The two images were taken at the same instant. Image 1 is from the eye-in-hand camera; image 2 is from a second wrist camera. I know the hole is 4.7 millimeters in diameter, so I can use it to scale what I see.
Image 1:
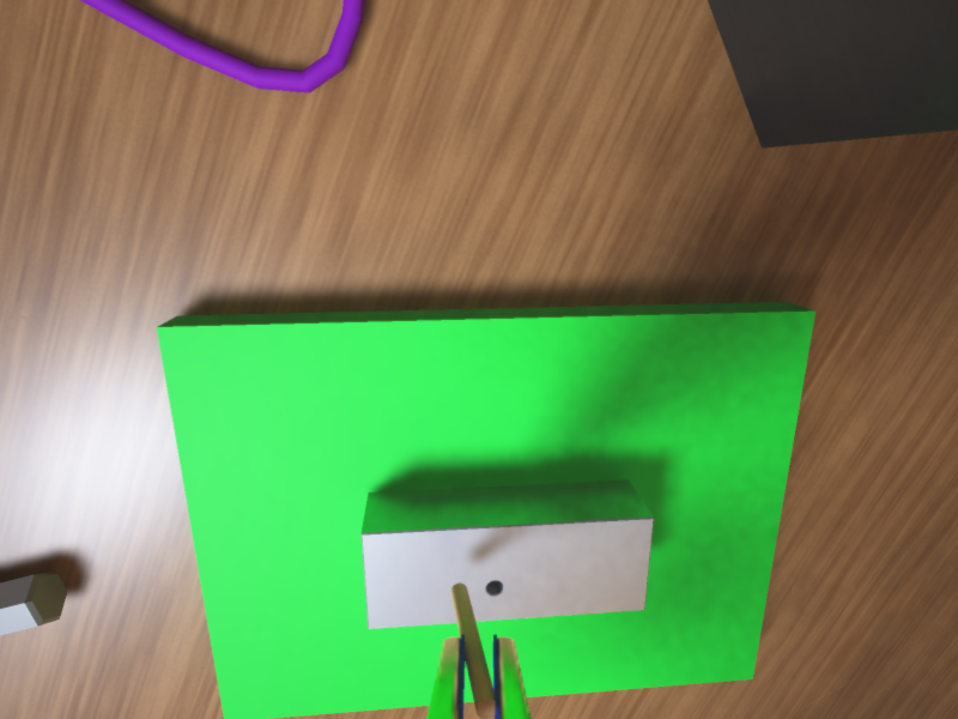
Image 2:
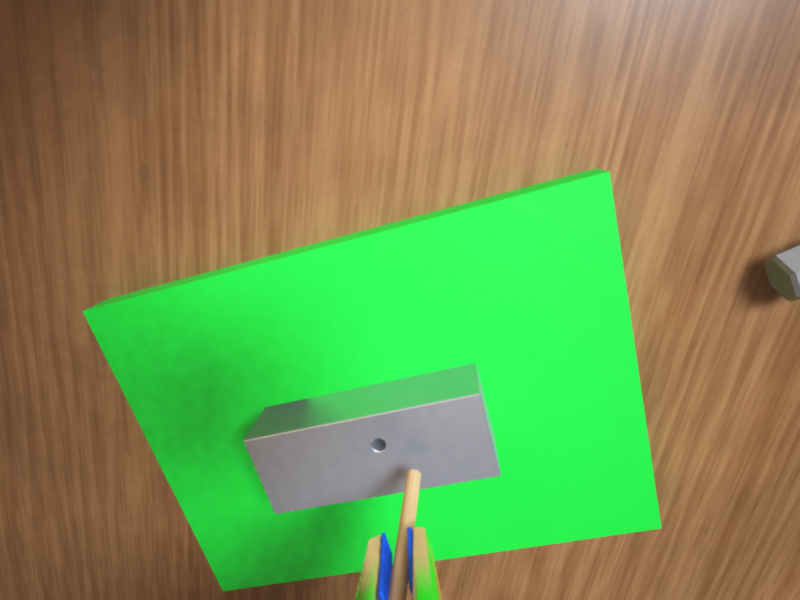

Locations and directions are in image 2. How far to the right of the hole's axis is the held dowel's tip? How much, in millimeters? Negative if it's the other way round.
12
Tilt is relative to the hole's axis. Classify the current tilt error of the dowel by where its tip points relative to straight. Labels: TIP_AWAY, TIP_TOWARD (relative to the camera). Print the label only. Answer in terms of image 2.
TIP_TOWARD
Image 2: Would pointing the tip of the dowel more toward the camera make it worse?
Yes
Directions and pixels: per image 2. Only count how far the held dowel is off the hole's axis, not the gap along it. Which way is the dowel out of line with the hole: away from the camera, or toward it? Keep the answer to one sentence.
It is out of line away from the camera.
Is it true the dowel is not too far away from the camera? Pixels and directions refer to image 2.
No
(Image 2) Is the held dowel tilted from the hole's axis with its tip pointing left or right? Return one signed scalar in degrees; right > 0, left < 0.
1.6
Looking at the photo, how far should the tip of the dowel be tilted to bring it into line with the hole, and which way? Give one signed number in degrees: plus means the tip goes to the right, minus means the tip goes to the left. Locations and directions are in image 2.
-1.6°
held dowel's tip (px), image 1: (459,590)
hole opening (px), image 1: (494,588)
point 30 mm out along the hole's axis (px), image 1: (510,676)
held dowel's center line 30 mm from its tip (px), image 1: (478,672)
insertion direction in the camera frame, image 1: [-0.09, -0.29, 0.95]
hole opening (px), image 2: (378,445)
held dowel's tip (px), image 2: (413,474)
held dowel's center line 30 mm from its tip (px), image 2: (401,566)
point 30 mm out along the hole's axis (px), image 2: (364,514)
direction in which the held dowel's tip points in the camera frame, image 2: [0.13, -0.44, 0.89]
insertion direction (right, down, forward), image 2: [0.09, -0.32, 0.94]
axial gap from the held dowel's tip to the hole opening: 8 mm
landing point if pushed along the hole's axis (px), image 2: (415,457)
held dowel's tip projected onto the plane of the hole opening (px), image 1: (457,569)
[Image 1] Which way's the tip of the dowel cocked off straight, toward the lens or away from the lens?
Away
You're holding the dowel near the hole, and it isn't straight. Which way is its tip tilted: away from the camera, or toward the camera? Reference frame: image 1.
away
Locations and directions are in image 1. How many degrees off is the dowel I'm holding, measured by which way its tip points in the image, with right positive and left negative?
-5.1°
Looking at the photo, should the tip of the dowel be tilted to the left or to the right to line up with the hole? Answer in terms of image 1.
To the right.
